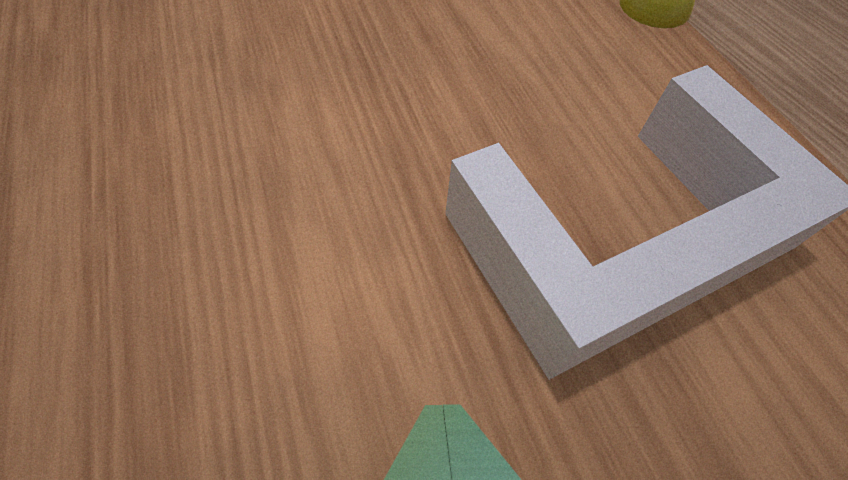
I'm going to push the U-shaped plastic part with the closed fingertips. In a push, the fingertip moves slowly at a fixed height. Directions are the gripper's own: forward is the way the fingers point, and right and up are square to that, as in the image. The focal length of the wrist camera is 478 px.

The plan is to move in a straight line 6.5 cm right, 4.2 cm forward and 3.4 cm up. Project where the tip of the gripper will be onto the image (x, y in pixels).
(621, 256)

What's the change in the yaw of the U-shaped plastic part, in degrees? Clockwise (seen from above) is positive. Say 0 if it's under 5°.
0

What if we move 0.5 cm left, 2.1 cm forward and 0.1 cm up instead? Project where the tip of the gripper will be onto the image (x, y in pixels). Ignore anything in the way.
(421, 377)

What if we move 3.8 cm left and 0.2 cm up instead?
(306, 419)

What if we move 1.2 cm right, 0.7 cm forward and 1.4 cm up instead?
(483, 368)
